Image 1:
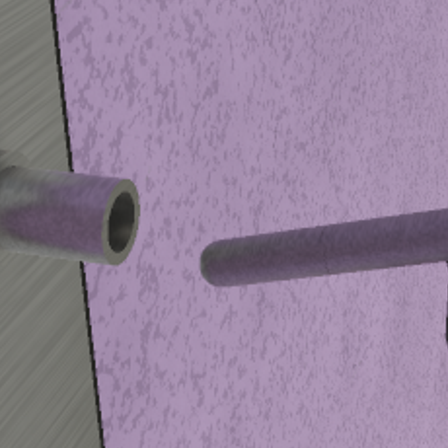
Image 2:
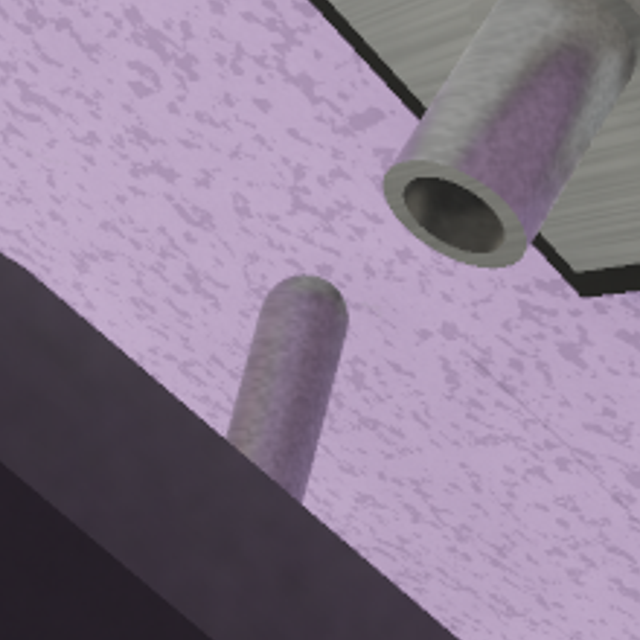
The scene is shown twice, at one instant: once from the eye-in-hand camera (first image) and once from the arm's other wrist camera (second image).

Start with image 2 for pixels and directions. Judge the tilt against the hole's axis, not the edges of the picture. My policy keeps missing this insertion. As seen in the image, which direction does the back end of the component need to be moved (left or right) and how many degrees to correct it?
Left, 17 degrees
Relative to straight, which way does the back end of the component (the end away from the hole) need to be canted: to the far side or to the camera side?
Camera side
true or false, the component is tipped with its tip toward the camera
true
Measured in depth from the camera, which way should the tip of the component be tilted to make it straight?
Away from the camera
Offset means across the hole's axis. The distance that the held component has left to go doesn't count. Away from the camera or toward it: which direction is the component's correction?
Away from the camera.
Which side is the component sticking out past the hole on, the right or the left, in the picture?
left
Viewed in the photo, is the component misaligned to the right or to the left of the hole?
Left
